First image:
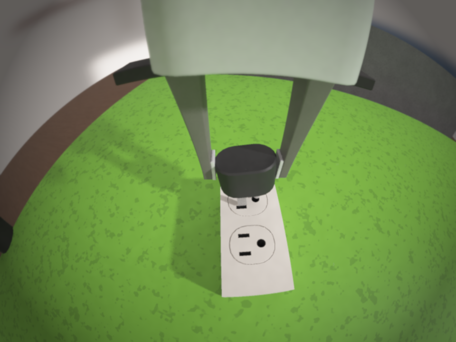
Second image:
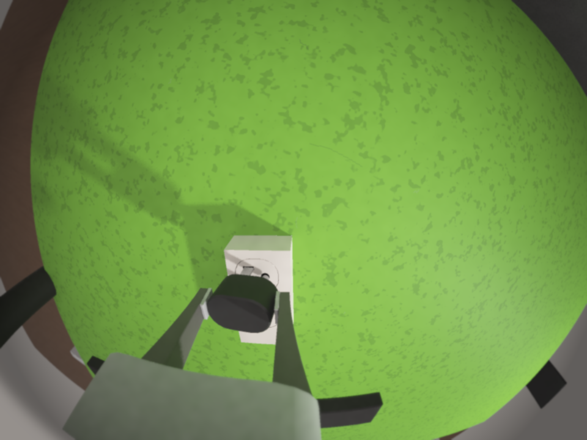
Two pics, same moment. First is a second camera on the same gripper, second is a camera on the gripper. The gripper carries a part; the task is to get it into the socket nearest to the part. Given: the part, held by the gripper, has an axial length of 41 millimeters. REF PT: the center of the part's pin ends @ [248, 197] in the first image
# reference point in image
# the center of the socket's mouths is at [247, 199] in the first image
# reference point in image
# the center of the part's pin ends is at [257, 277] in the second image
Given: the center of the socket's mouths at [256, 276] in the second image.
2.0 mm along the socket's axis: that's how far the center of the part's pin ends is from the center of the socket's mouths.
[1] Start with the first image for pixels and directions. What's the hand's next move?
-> Tilt the part's tail end 6 deg right, pivoting on its tip. Move the part 0.7 mm left and 0.9 mm towards the camera. Then slide it straight in.
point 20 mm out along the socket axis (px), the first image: [249, 183]
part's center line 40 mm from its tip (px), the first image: [245, 158]
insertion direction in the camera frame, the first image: [0.04, 0.66, 0.75]
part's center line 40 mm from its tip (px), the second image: [237, 315]
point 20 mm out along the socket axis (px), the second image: [251, 293]
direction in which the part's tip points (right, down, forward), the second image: [0.13, -0.29, 0.95]
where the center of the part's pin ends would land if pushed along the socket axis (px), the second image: [257, 275]
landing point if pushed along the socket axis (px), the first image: [248, 198]
